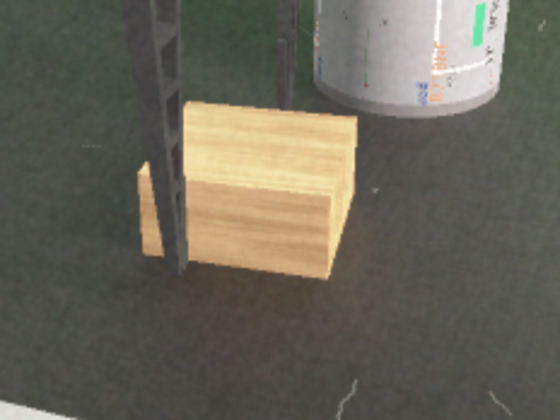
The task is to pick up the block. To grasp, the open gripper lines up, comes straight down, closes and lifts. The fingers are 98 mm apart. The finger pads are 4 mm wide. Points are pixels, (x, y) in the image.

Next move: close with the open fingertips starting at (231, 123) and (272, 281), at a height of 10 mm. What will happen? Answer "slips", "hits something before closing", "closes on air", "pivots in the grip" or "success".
success
